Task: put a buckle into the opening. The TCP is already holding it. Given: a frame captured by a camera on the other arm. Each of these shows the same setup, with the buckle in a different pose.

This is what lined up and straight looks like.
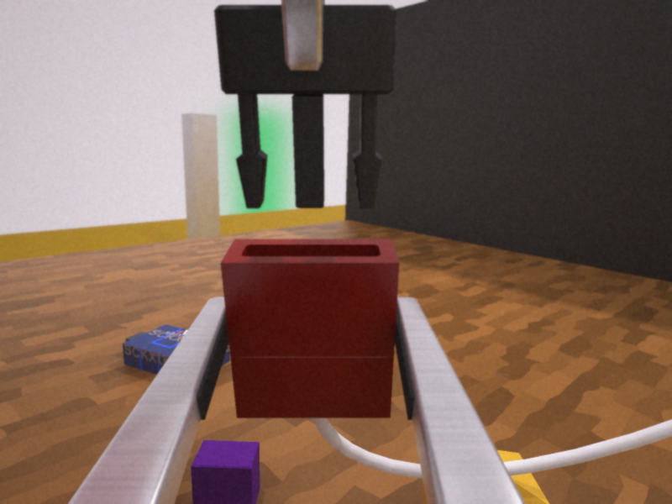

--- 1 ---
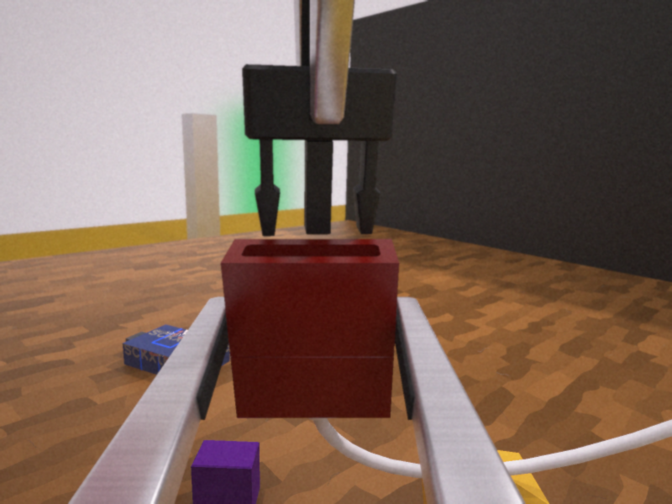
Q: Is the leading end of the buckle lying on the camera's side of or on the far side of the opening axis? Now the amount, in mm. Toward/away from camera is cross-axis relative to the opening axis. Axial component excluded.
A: Far side, 14.2 mm
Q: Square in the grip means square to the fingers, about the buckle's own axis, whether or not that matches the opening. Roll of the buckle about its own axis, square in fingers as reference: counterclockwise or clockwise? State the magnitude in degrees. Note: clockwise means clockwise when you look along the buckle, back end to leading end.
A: Clockwise, 6°
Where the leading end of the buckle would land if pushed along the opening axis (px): (317, 232)
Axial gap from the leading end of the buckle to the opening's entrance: 0.7 mm

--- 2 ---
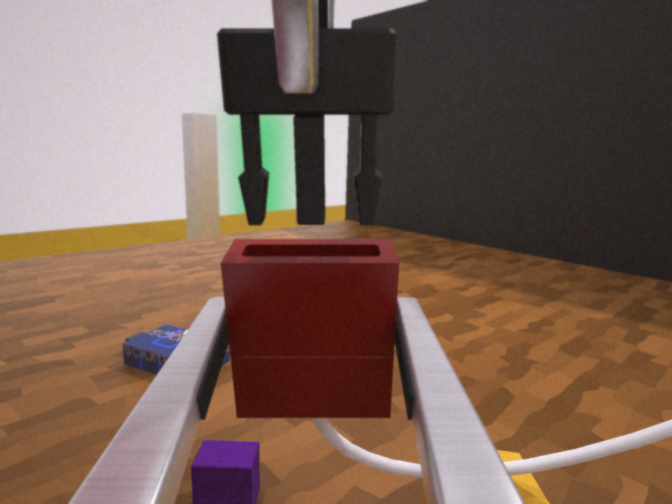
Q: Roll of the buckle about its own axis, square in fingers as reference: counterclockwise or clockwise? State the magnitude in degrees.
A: Counterclockwise, 8°
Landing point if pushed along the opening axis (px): (312, 250)
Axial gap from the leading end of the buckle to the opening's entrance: 8.6 mm
